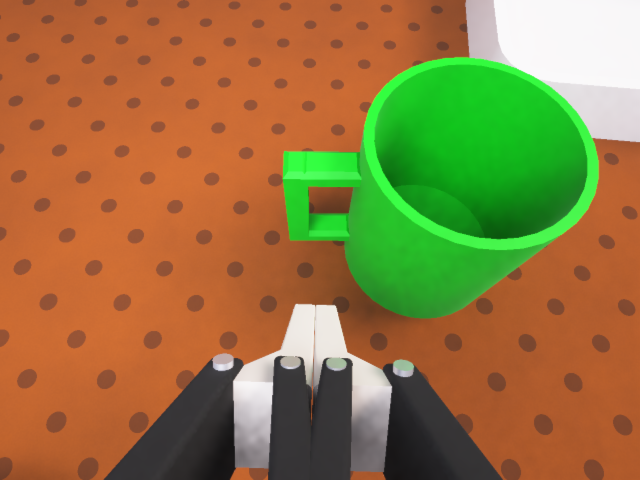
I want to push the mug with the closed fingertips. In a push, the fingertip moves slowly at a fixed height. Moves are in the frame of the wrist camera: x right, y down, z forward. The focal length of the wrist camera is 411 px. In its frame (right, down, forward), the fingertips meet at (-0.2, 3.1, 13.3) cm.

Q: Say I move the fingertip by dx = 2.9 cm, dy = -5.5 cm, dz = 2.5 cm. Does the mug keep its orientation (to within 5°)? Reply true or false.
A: false

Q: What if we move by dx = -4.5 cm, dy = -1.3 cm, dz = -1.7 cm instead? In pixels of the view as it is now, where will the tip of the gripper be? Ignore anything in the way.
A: (152, 304)

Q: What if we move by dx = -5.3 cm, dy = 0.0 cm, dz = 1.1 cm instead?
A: (164, 329)
